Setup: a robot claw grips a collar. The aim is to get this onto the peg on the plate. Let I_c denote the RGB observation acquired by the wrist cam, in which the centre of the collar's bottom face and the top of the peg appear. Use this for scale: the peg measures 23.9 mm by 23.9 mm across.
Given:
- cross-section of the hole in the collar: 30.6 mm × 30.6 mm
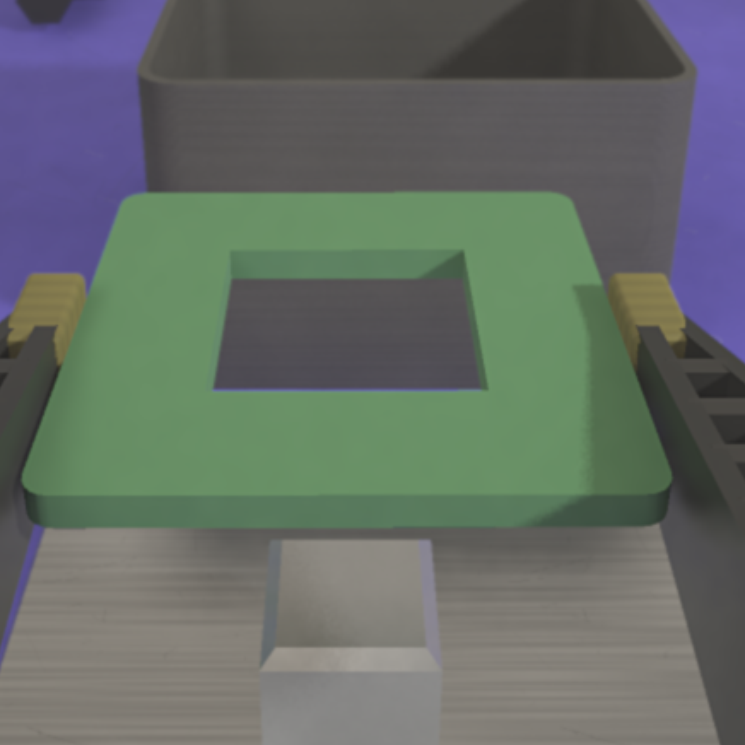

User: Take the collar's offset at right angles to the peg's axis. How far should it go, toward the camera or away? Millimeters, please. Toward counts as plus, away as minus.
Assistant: -4 mm
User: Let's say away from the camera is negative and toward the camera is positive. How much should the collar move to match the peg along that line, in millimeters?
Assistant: -4 mm
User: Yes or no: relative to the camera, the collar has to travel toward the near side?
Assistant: No
